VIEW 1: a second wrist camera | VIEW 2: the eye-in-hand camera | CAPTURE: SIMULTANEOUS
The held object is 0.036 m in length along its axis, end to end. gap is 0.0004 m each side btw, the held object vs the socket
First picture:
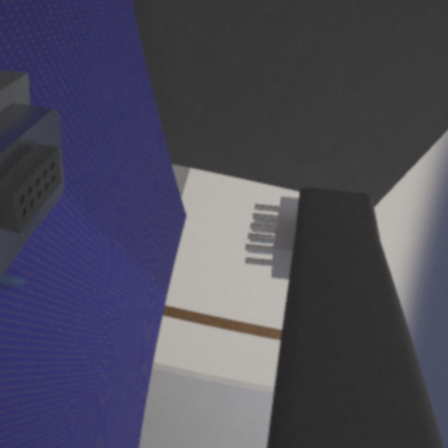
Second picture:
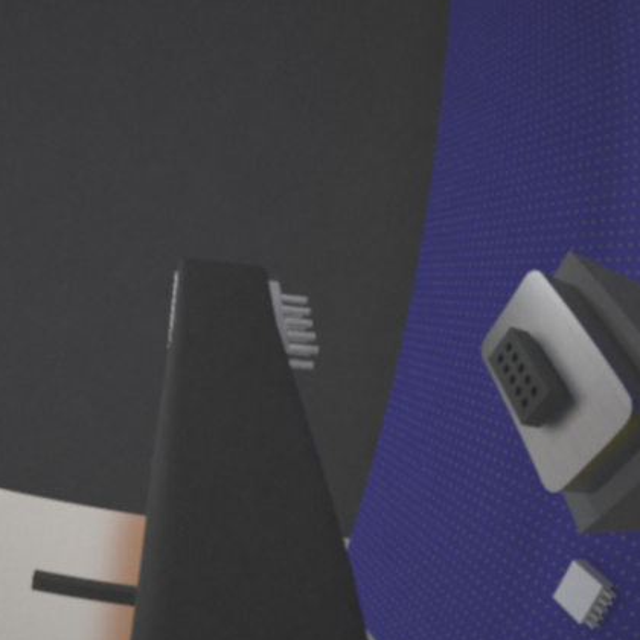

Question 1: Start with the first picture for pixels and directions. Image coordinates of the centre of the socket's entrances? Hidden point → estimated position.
(39, 188)
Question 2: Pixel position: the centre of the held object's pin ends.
(250, 232)
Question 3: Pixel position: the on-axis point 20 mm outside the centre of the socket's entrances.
(90, 199)
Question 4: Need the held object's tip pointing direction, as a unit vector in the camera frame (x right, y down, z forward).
[-0.99, -0.10, -0.08]
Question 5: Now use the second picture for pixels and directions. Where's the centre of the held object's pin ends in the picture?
(309, 331)
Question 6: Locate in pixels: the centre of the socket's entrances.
(516, 374)
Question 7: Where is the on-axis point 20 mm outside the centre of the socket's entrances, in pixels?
(470, 363)
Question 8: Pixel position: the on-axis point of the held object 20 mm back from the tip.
(233, 323)
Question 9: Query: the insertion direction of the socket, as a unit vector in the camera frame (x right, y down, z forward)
[0.96, 0.20, 0.18]
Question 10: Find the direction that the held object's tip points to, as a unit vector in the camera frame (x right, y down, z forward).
[0.99, 0.10, 0.08]
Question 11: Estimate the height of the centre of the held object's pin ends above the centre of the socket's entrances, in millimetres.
73.2
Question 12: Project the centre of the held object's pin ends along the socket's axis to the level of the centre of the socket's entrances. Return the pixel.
(515, 377)
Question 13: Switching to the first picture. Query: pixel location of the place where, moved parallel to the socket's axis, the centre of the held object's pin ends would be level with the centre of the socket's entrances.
(38, 186)
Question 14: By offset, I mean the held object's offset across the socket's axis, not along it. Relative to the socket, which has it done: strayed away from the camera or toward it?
toward
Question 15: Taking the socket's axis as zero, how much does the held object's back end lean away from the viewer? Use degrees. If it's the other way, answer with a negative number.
-5
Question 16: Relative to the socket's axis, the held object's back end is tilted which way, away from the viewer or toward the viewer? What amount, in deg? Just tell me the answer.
5° toward
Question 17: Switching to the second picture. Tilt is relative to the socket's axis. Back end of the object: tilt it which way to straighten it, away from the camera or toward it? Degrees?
Toward the camera, 5°
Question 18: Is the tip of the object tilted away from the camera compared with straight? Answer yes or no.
no
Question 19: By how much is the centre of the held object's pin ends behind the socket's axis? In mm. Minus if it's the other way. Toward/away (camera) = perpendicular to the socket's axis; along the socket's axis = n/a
0.3
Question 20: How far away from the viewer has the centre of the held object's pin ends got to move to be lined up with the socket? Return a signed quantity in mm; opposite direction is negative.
-0.3
